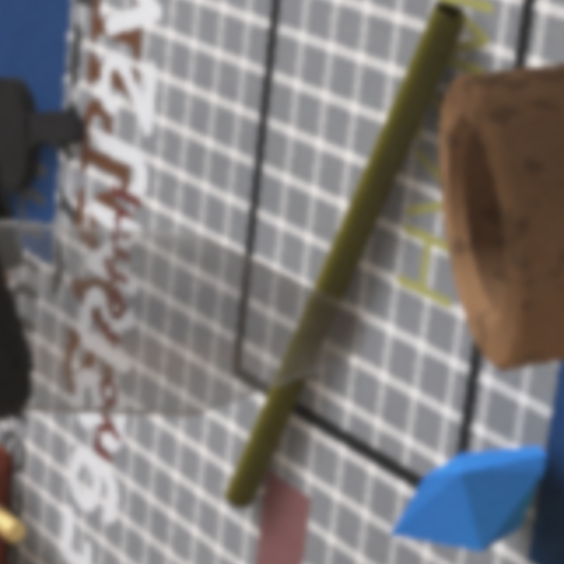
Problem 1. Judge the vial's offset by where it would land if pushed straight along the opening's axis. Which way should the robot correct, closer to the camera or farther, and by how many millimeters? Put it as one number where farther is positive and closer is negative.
-1.9 mm

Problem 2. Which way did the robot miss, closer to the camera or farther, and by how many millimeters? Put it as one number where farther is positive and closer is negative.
+1.9 mm

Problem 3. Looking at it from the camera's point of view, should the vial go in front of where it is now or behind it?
front

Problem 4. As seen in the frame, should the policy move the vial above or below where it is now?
Above

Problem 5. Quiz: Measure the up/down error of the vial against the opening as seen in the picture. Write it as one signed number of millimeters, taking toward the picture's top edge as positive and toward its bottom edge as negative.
-6.5 mm

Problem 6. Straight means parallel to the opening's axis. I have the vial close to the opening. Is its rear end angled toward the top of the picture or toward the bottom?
Top

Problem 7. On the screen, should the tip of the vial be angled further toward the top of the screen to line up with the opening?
Yes

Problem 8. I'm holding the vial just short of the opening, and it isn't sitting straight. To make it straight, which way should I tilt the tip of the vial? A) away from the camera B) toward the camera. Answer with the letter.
B
